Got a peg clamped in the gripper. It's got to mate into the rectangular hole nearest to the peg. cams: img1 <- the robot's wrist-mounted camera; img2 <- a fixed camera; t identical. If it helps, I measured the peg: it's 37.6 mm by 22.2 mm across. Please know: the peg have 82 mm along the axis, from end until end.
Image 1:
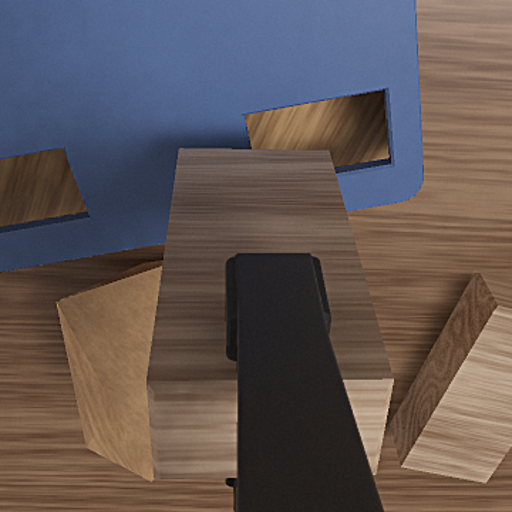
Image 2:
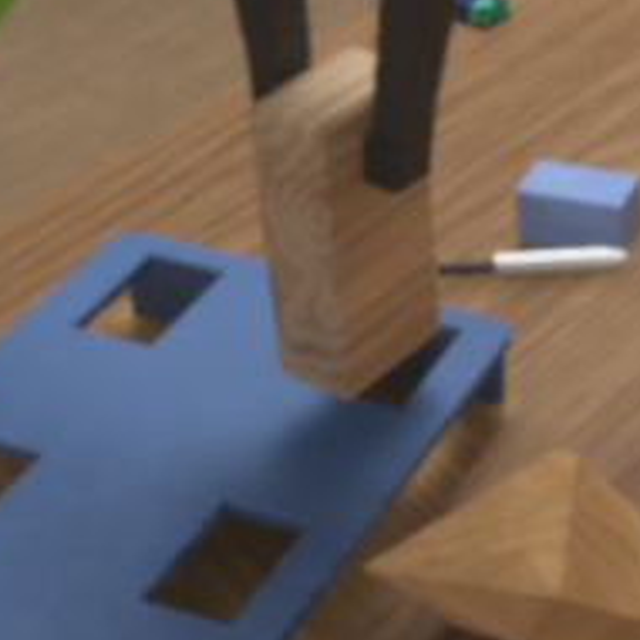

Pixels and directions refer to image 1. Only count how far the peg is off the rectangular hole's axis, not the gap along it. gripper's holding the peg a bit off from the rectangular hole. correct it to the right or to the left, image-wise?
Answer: to the right
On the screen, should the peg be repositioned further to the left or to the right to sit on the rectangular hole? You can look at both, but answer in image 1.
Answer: It should be repositioned further to the right.
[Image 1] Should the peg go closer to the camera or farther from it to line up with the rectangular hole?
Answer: Closer
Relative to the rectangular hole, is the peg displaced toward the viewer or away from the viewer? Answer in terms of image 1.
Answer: Away from the viewer
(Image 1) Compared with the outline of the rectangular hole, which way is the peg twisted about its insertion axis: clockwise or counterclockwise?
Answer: It's twisted clockwise.
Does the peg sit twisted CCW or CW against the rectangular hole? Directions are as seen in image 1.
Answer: It sits twisted 12° CW.
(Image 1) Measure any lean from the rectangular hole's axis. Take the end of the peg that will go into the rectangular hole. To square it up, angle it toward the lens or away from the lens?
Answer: Toward the lens
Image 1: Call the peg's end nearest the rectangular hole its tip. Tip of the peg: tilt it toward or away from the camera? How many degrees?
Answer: Toward, 2°
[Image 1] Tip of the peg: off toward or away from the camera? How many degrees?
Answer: Away, 2°
